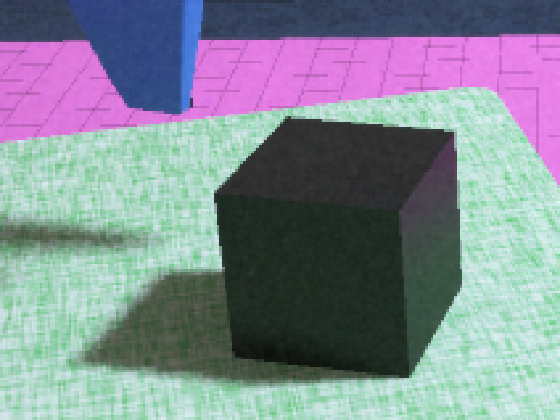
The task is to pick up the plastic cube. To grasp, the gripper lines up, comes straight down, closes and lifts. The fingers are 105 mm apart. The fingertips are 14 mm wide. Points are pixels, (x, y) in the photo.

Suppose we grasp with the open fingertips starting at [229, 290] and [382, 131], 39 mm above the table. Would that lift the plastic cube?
Yes
